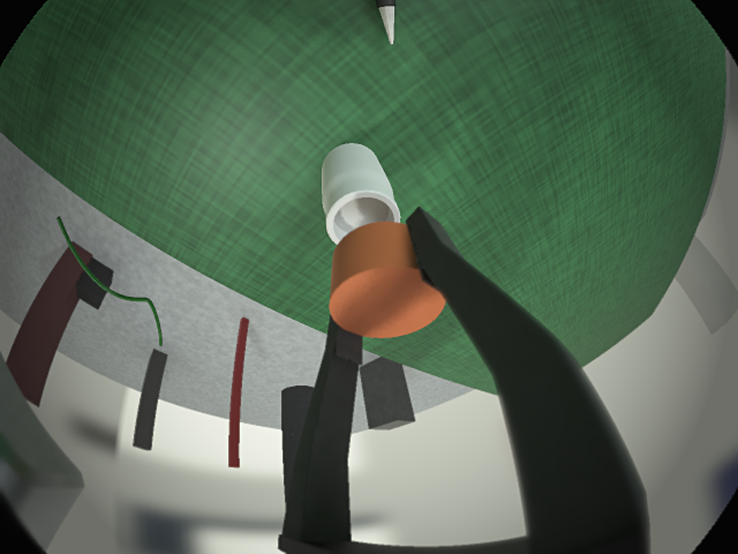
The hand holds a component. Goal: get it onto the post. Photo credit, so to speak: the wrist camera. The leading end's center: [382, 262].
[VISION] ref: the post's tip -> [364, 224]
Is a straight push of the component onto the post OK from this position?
No. Swing the component's back end 6 degrees right, pivoting on its leading end. Shift the component 3.7 mm left and 1.3 mm towards the camera. Then push it straight on.

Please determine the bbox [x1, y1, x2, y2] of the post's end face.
[327, 192, 399, 251]

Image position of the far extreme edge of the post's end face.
[371, 250]

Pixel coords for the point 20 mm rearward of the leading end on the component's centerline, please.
[387, 302]

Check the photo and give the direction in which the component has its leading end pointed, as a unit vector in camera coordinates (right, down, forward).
[-0.05, -0.73, 0.68]

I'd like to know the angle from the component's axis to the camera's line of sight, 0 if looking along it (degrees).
44 degrees

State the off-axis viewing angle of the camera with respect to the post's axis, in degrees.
36 degrees

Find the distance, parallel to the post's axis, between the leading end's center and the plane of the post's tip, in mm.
26.4 mm

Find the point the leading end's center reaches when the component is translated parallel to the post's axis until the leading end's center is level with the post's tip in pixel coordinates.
[372, 224]
